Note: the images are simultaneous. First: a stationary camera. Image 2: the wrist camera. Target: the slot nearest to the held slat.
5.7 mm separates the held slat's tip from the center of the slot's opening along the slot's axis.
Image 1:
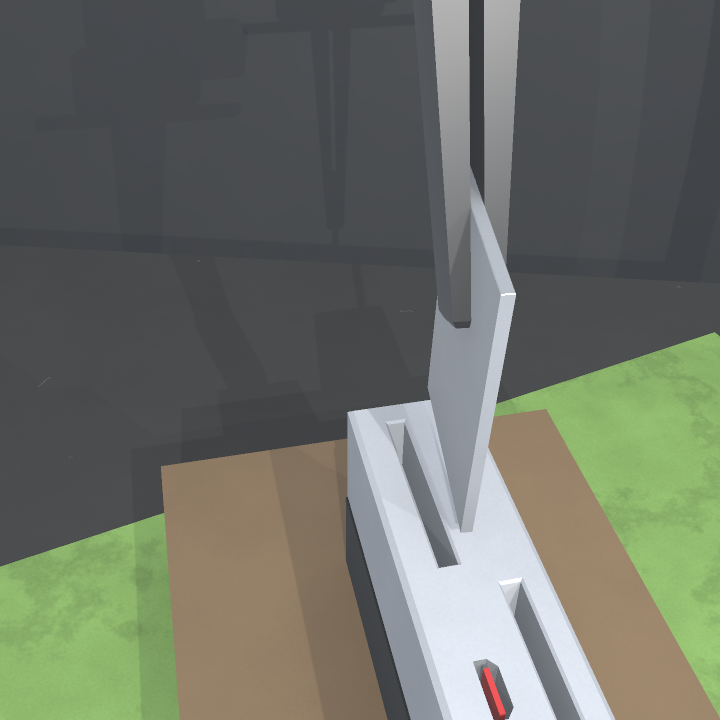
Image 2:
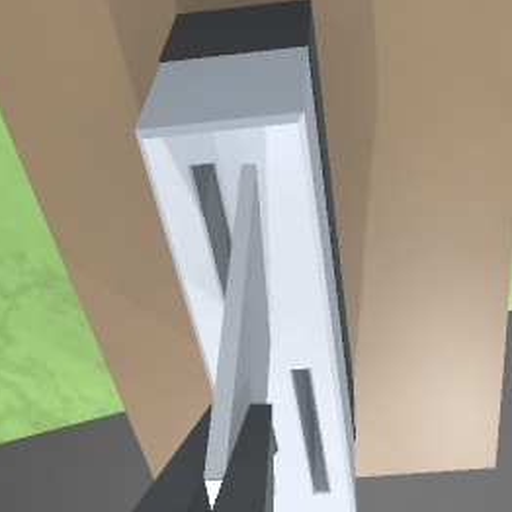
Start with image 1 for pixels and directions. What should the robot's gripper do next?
Tilt the held slat's tail end 5 degrees away from the camera, pivoting on its tip. Twist it 6 degrees counterclockwise, as seen from its tail end. Shift the held slat 6.7 mm left and 7.4 mm towards the camera. Then push it straight in.

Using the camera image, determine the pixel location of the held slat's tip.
[448, 454]

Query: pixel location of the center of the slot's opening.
[420, 487]

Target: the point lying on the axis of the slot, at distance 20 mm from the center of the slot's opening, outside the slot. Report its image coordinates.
[424, 432]

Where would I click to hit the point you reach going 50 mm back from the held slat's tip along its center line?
[467, 315]

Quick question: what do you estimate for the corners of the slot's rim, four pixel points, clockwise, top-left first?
[387, 423], [404, 420], [458, 562], [438, 565]

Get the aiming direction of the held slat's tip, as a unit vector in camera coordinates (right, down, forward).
[-0.02, 0.71, 0.70]

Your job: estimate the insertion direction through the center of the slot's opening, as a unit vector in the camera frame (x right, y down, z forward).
[-0.01, 0.78, 0.63]

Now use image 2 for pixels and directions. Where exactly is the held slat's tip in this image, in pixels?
[257, 261]

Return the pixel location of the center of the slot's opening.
[226, 268]

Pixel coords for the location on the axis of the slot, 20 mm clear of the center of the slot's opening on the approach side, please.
[218, 320]

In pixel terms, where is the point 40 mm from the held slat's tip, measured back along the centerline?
[246, 393]

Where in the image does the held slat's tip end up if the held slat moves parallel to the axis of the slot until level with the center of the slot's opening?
[259, 247]

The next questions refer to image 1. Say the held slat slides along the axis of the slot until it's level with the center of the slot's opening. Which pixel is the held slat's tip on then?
[446, 469]
